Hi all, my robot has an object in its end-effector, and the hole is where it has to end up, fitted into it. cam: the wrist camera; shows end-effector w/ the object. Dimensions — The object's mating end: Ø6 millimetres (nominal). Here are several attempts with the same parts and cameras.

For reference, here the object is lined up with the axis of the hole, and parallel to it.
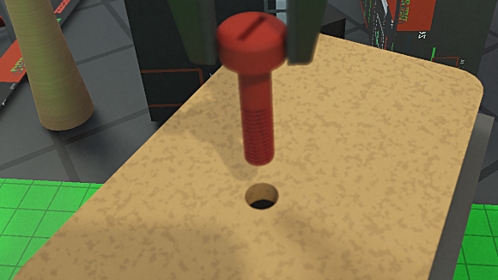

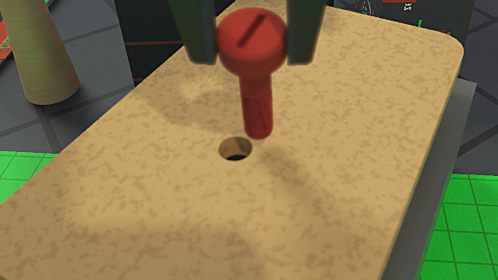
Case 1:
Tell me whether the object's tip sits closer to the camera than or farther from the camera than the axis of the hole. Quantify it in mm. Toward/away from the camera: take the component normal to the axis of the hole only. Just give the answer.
Farther, 0.4 mm
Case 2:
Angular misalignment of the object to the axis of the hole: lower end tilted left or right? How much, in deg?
Right, 1°
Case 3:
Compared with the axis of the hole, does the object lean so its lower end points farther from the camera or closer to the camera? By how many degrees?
Farther, 15°
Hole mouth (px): (235, 148)

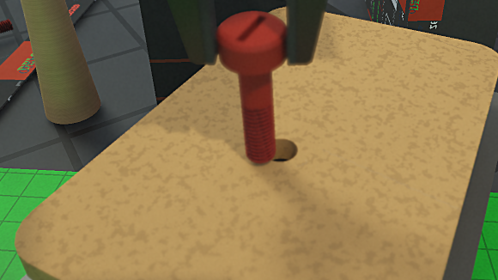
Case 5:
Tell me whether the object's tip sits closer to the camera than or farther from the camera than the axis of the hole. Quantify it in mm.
Closer, 2.6 mm
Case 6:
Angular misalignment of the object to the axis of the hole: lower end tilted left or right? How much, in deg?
Right, 1°
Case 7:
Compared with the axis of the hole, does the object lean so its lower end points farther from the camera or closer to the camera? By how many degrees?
Farther, 6°
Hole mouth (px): (280, 149)

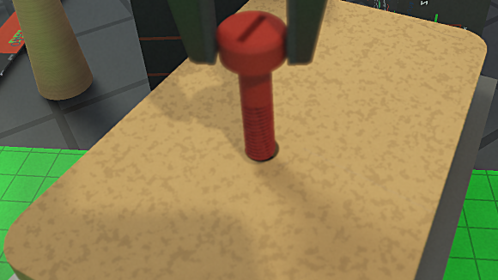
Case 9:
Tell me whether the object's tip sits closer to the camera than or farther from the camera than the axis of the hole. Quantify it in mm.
Closer, 3.2 mm
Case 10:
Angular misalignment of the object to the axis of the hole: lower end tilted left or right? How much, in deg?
0°
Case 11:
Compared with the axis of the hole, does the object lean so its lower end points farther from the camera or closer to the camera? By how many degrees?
Farther, 2°
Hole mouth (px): (262, 148)

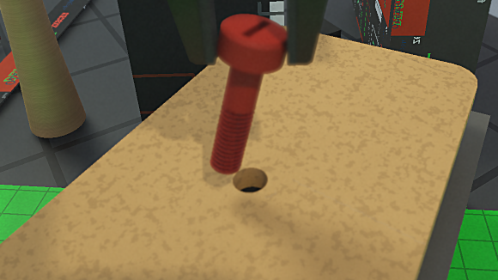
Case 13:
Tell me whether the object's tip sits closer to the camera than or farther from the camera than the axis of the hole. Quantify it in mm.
Closer, 2.6 mm
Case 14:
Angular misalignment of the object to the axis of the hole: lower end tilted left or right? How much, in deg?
Left, 14°
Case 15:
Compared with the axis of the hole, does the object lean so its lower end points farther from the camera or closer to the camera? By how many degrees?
Closer, 1°
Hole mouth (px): (250, 179)

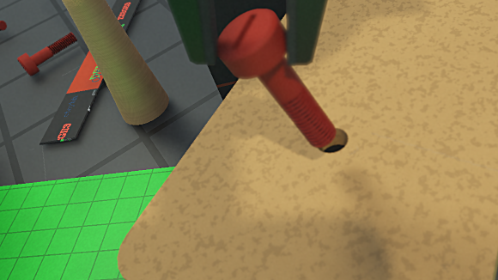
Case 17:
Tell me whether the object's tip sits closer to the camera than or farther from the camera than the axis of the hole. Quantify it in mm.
Closer, 6.3 mm
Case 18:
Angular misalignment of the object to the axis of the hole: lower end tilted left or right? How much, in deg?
Right, 15°
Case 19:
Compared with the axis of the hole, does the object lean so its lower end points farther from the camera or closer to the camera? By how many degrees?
Farther, 1°
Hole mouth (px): (331, 140)

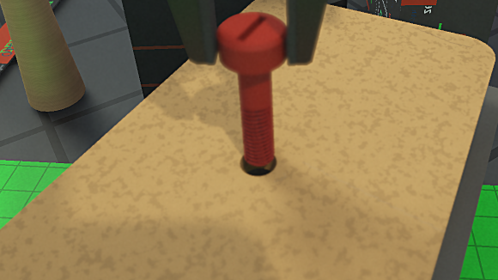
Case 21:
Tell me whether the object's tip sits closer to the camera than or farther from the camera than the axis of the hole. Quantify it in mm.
Farther, 1.6 mm
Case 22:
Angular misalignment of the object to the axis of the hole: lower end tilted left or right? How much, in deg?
0°
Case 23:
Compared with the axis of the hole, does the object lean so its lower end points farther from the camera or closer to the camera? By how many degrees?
0°
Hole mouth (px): (258, 162)
